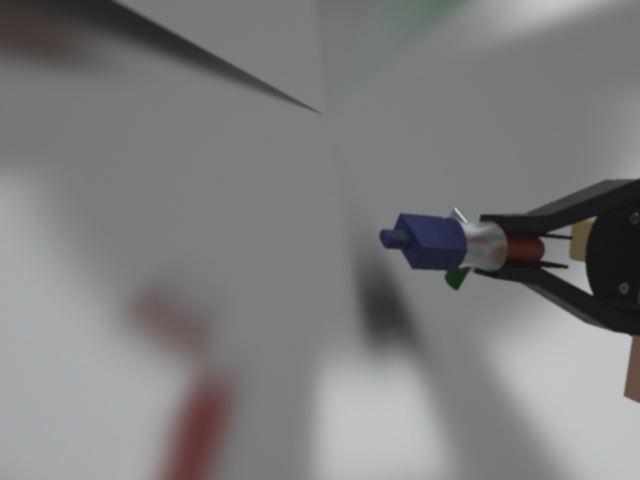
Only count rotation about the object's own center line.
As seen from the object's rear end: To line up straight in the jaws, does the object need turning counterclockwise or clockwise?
clockwise
